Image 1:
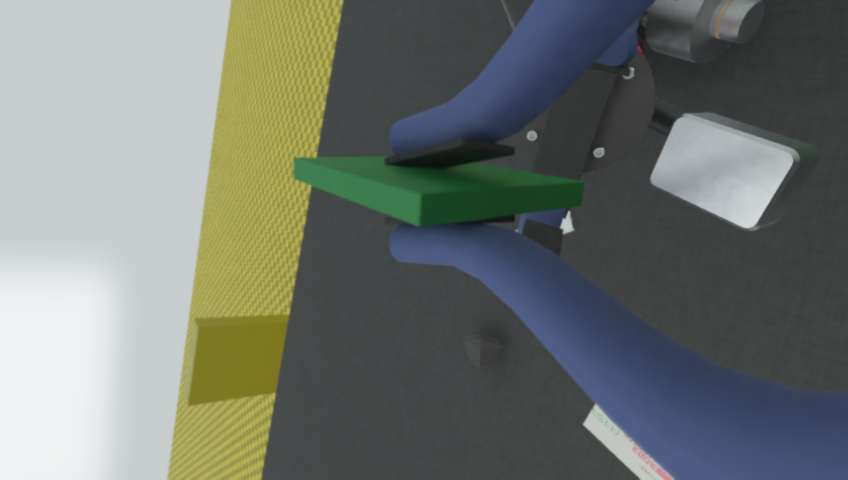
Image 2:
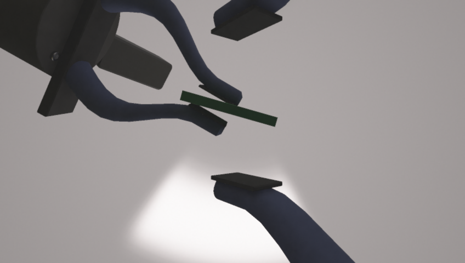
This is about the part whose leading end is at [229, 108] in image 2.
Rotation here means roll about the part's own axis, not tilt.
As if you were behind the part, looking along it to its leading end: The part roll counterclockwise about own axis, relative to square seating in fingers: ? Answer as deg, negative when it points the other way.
-14.3

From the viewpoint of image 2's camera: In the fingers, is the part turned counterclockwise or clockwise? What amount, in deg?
Counterclockwise, 14.3 deg

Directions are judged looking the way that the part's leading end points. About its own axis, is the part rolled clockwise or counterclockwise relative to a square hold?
Clockwise

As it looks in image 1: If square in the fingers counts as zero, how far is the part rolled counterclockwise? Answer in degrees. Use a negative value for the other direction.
-14.3
